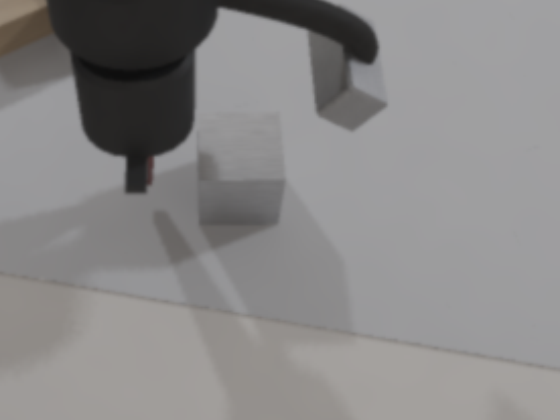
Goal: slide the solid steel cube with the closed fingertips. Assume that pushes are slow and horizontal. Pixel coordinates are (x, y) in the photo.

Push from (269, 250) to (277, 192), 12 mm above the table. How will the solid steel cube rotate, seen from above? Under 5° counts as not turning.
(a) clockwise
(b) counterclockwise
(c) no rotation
b
